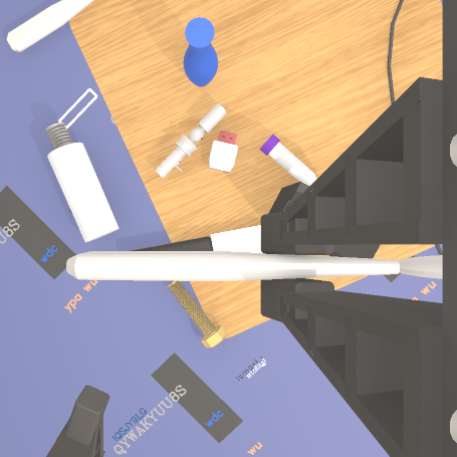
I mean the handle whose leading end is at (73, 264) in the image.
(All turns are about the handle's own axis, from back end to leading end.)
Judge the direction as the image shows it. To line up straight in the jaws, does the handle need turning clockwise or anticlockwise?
Clockwise
